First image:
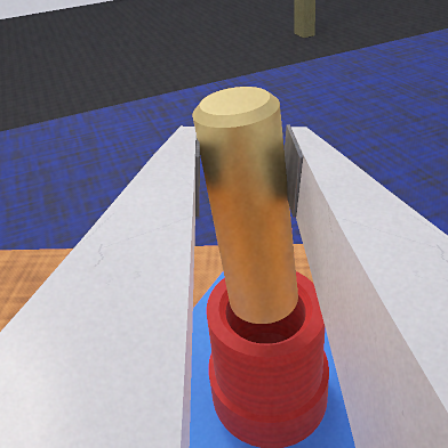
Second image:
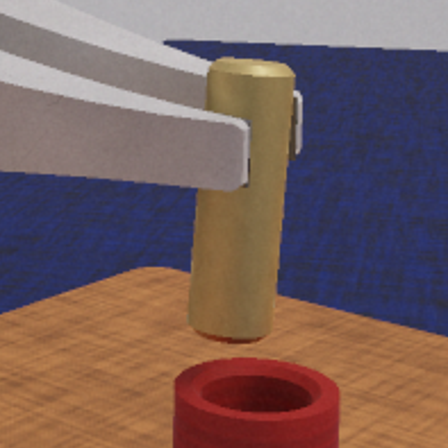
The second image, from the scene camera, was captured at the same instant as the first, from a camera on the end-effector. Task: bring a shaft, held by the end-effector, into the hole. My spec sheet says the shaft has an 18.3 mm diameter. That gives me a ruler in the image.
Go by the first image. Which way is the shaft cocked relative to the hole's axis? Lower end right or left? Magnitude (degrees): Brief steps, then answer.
Lower end at [264, 301]
50 mm back along its center line: [239, 136]
If it were straight, that would be at [256, 137]
The difference has a component of 16.6 px left
At about 4.69 px/mm, that's 16.6 / 4.69 = 3.5 mm
Its tail end leans asin(3.5 / 50) = 4° that way, so its lower end points right
Answer: right, 4 degrees

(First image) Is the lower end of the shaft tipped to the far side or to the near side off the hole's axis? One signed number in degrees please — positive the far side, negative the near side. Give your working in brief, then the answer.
If it were straight, the shaft would be seen about 42° from end-on
It's seen about 44° from end-on
Its tail end leans 44 - 42 = 2° to the far side, so its lower end points to the near side
Answer: -2

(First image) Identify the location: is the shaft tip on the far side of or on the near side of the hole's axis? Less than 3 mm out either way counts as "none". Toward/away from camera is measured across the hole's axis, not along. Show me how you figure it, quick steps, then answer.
The first image: lower end at [264, 301], hole at [265, 306]
The second image: lower end at [228, 333], hole at [256, 387]
Let g be the gap along the axis, d the offset away from the first image's camera, and s the offset to the right in the first image
s ≈ -0.2 mm
In the first image it looks 1.1 mm out along the axis: 0.67 g + 0.75 d = 1.1
In the second image it looks 10.8 mm out along the axis: 0.93 g - 0.19 d - 0.31 s = 10.8
Solving: g = 10.0 mm, d = -7.5 mm
Answer: near side
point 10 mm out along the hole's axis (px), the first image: [264, 281]
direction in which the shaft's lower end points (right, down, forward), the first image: [0.15, 0.85, 0.50]
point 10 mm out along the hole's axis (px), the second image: [257, 341]
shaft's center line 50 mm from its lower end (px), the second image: [248, 101]
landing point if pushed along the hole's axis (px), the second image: [227, 378]
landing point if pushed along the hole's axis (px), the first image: [265, 326]

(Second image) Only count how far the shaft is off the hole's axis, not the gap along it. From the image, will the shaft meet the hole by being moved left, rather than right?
No

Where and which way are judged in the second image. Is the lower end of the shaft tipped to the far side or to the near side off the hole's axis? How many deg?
near side, 3 degrees
